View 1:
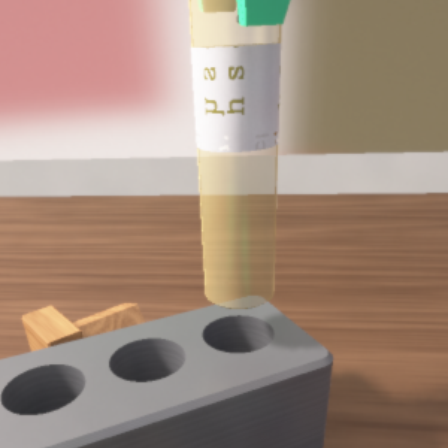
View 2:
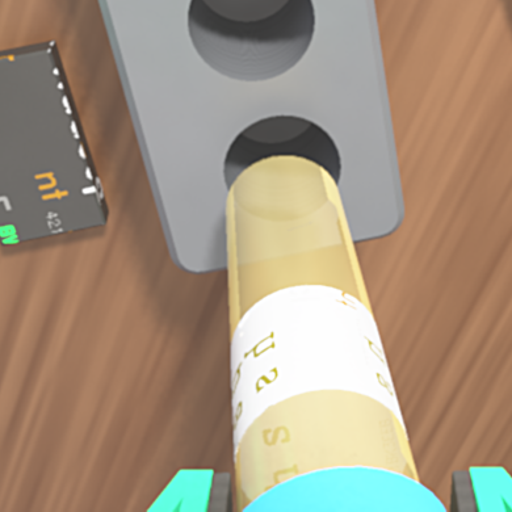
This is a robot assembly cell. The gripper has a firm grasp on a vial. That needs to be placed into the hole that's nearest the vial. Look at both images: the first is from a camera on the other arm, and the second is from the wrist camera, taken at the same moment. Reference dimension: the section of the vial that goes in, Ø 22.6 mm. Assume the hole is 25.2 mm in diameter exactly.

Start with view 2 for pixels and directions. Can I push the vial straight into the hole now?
No. Move the vial 1 mm right. Then guide it straight in.
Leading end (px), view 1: (239, 294)
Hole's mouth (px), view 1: (238, 333)
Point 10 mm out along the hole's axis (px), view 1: (237, 308)
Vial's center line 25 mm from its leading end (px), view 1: (238, 220)
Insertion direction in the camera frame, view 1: [0.05, 0.84, 0.54]
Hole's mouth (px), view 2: (282, 169)
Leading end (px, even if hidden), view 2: (283, 205)
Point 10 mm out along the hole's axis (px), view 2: (285, 190)
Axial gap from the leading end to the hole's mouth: 15 mm
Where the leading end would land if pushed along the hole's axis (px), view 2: (278, 171)
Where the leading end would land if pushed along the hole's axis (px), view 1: (240, 334)
